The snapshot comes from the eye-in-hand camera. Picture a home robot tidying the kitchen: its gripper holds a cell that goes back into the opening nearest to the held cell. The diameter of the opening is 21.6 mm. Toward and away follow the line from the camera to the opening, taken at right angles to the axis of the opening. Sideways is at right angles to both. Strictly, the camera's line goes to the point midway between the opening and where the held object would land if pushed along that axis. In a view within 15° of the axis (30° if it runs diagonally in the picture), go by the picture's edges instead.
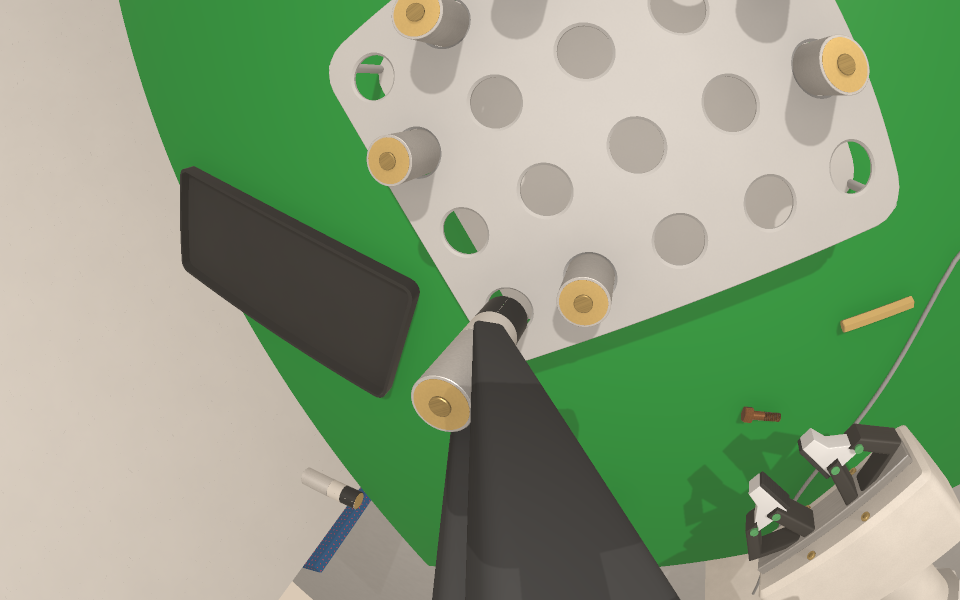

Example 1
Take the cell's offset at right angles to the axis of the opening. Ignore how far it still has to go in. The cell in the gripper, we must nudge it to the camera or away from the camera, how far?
Away from the camera, 1 mm.

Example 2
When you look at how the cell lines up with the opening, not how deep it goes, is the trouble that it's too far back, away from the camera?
No

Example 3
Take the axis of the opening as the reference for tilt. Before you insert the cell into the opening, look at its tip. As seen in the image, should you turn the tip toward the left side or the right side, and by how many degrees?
The left side, 2 degrees

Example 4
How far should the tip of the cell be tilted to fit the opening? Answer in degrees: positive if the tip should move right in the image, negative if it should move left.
-2°

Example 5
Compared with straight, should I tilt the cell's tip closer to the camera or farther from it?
Closer to the camera.
